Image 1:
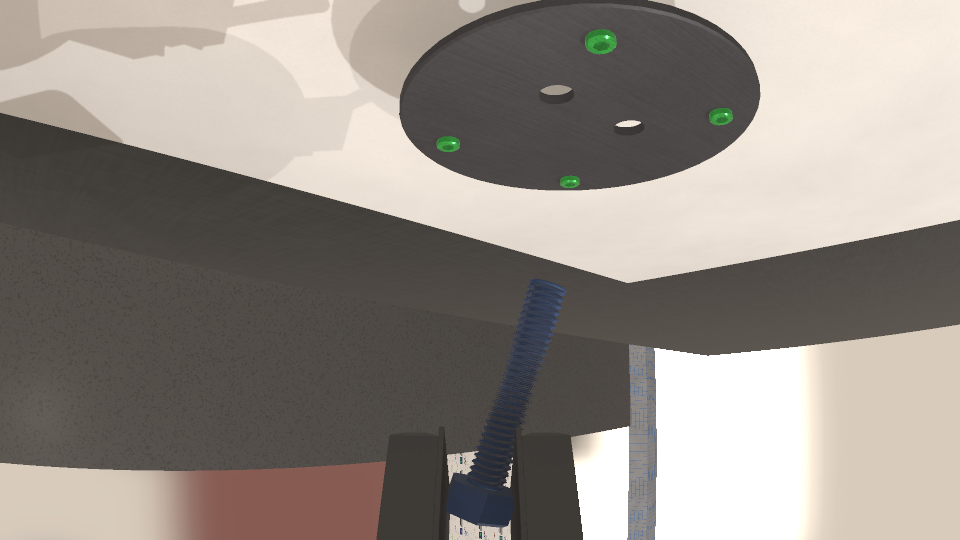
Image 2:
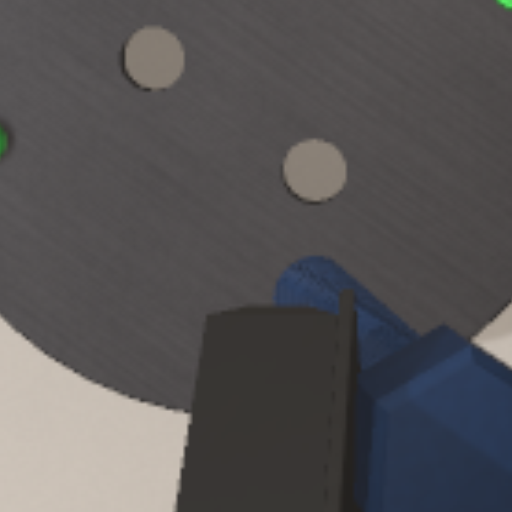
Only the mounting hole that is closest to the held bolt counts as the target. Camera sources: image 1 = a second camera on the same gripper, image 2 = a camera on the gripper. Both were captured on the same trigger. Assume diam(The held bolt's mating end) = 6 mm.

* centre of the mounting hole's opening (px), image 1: (556, 94)
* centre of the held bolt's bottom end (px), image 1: (548, 284)
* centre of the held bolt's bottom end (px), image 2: (311, 295)
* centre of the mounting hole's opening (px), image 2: (314, 172)
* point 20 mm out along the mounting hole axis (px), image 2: (290, 216)
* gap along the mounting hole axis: 34.4 mm
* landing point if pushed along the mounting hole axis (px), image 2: (346, 198)
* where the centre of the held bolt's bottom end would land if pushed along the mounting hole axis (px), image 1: (539, 86)
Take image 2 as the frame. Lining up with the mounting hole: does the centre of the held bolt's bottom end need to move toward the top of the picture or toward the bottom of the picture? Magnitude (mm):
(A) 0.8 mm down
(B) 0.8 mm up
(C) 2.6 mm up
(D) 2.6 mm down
C
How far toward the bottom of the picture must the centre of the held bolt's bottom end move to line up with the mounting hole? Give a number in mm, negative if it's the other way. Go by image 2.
-2.6
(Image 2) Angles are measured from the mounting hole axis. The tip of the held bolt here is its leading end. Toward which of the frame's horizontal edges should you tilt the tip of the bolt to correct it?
Toward the top edge
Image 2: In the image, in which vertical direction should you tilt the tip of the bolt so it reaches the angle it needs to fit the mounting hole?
Up
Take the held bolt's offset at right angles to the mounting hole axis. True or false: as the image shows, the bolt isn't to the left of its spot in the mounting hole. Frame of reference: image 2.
True
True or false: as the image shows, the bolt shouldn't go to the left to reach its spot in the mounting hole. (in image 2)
False
